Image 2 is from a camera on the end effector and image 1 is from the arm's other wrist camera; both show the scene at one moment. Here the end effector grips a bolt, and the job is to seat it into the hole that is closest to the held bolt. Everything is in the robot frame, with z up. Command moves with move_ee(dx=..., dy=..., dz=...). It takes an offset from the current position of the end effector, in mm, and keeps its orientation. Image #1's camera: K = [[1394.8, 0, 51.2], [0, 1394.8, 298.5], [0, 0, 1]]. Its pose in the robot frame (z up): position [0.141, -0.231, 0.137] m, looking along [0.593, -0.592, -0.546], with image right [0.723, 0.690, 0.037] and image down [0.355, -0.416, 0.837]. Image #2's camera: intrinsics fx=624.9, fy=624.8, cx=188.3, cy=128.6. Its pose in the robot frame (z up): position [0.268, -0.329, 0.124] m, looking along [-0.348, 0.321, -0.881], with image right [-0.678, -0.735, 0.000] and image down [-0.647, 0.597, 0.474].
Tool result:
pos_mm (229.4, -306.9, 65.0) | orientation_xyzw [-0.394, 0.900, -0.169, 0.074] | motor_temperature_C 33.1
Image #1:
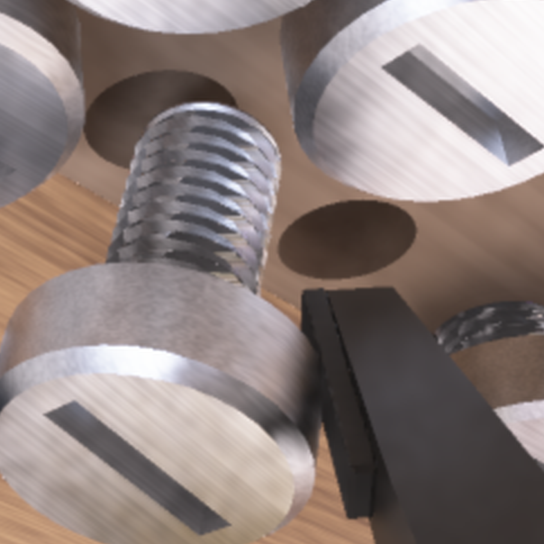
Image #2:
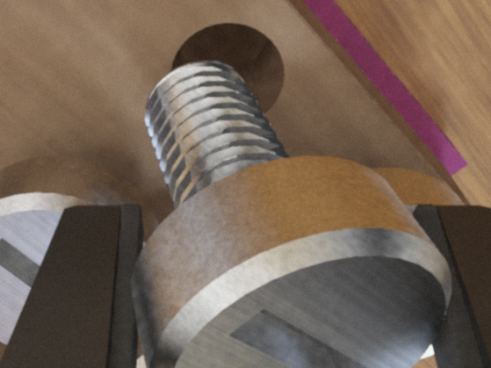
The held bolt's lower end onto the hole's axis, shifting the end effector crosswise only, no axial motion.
move_ee(dx=-2.0, dy=-4.7, dz=0.0)

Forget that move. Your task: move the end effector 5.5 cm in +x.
move_ee(dx=55.0, dy=0.0, dz=0.0)
